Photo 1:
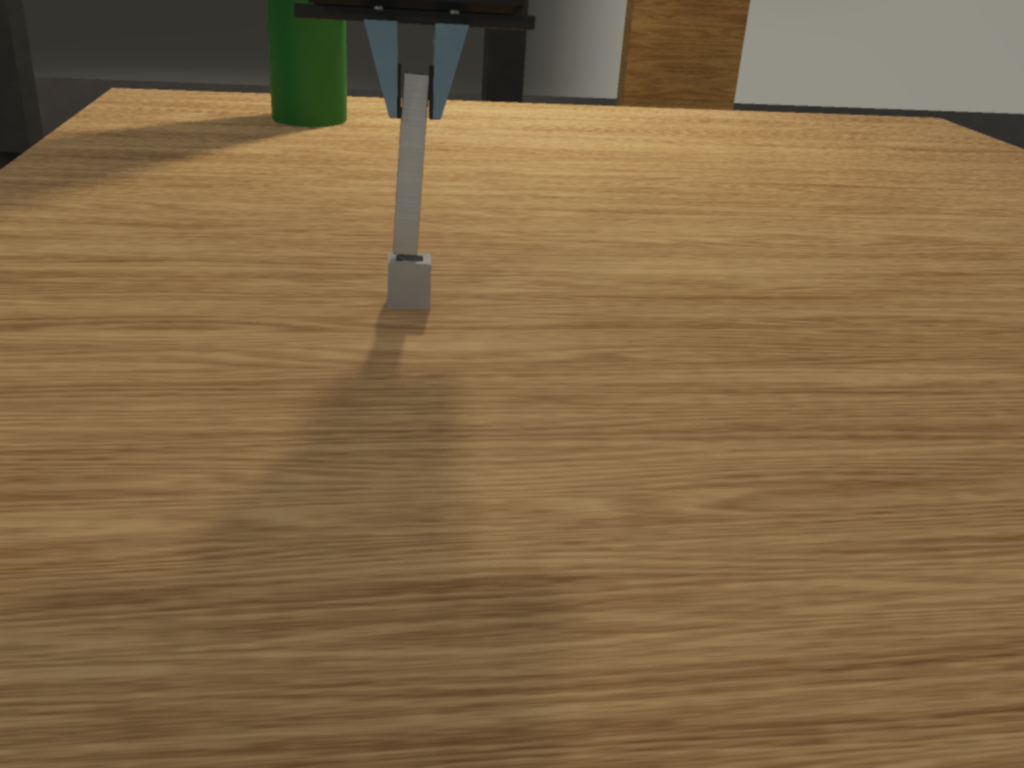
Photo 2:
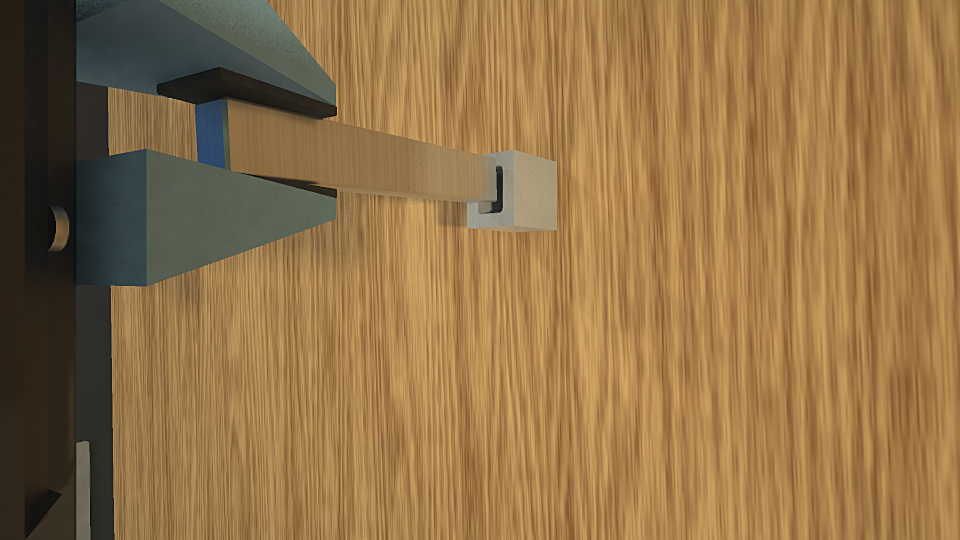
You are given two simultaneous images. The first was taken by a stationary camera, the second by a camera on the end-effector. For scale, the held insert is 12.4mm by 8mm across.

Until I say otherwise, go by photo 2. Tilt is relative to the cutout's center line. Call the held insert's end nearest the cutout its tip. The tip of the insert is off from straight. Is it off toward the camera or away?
away
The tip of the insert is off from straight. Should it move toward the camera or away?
toward
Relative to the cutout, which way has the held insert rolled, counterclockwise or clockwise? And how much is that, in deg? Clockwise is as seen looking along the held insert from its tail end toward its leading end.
0.0°
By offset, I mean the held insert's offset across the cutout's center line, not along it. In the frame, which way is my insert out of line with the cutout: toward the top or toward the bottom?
top
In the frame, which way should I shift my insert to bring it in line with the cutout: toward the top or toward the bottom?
bottom
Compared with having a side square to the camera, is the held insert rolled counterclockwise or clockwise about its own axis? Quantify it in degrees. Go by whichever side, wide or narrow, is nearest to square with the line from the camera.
Counterclockwise, 12.2°
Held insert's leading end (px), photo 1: (404, 253)
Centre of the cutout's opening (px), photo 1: (409, 258)
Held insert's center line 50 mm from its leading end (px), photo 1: (411, 152)
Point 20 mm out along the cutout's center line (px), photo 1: (410, 219)
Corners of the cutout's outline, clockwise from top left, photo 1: (396, 254), (422, 255), (422, 261), (396, 260)
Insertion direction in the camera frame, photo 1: [-0.06, 0.90, 0.44]
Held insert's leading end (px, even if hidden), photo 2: (485, 181)
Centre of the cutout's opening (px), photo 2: (489, 190)
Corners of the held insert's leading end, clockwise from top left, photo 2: (474, 162), (495, 160), (496, 199), (475, 201)
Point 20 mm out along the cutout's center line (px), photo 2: (443, 181)
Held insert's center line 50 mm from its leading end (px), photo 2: (367, 162)
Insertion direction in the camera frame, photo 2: [0.62, 0.00, 0.79]
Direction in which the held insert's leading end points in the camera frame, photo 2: [0.51, -0.05, 0.86]
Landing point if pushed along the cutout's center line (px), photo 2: (489, 181)
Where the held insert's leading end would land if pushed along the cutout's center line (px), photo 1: (404, 257)
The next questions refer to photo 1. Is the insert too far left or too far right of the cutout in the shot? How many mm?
Left, 2.4 mm
